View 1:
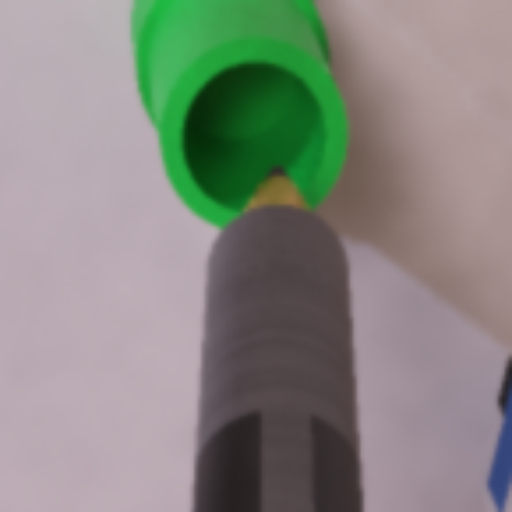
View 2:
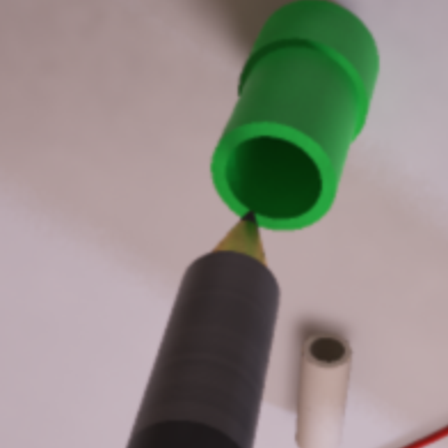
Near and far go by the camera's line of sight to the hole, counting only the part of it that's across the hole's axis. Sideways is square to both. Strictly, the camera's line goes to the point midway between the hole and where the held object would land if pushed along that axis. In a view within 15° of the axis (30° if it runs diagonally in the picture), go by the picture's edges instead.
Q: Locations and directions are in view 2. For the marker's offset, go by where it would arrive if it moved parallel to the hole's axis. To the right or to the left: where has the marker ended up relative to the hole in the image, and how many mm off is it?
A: To the left, 1.8 mm
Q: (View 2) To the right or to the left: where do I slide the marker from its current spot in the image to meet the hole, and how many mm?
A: To the right, 1.8 mm
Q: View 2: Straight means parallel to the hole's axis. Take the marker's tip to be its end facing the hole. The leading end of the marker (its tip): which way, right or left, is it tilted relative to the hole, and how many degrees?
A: Left, 3°
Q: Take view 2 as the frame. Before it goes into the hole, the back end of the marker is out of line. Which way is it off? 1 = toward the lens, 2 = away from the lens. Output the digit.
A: 1
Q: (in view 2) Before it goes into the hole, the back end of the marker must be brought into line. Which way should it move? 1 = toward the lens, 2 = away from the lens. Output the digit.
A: 2
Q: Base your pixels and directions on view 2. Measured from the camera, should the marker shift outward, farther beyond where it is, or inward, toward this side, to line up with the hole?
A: Inward
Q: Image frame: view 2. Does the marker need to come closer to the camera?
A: Yes.
